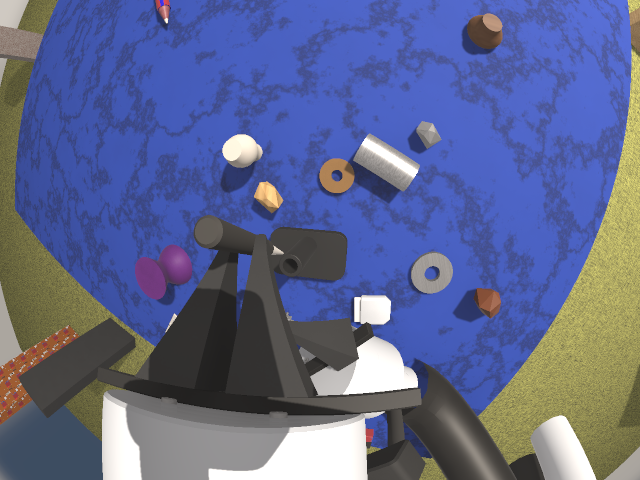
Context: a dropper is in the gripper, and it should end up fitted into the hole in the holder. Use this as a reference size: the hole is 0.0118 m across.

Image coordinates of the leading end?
[282, 253]

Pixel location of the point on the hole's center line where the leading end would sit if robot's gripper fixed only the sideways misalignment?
[284, 272]

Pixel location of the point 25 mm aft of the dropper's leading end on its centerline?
[275, 251]

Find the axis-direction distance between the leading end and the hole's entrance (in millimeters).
14.8

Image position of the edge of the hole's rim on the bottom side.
[290, 273]

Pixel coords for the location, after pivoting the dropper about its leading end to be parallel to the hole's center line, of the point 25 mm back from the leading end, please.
[269, 265]

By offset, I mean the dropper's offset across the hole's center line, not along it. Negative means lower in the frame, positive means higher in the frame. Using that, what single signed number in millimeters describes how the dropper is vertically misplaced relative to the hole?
+14.4 mm

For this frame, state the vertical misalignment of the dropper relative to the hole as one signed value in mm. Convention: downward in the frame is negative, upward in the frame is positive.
+14.4 mm

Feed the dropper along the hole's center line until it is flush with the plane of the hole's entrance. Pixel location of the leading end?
[289, 247]

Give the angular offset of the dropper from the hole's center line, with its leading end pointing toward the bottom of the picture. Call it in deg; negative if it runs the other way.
20

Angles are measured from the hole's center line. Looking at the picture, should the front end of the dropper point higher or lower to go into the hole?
higher

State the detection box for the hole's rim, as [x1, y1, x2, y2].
[282, 258, 297, 273]

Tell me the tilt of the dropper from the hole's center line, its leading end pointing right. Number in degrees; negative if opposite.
-8

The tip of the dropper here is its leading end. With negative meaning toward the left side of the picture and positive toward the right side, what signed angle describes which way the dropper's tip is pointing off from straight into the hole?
-8°

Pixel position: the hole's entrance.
[290, 265]

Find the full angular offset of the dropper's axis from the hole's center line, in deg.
21
